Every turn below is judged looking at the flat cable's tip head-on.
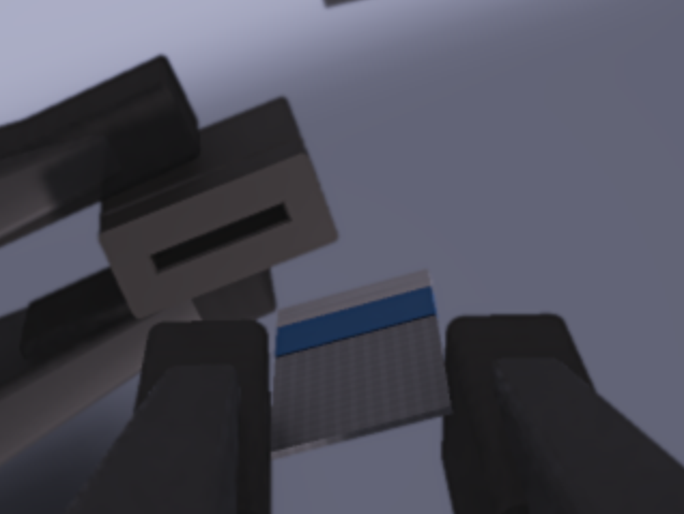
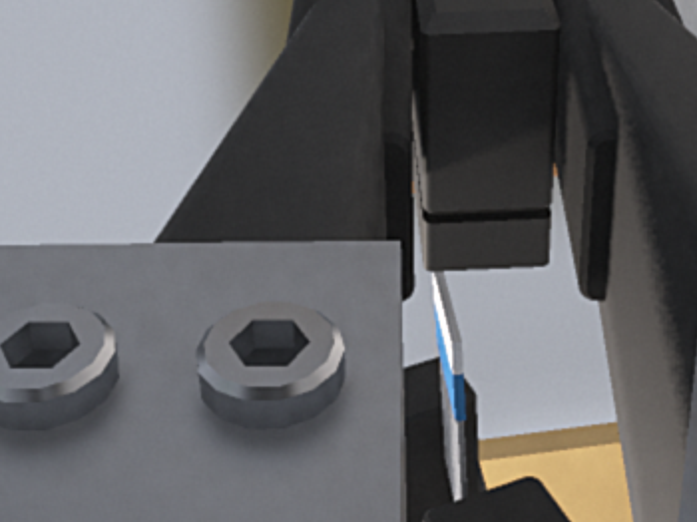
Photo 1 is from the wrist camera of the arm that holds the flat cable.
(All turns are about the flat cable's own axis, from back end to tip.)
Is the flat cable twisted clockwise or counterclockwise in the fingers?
clockwise
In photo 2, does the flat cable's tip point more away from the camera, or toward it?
toward
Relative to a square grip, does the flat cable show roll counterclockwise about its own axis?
no
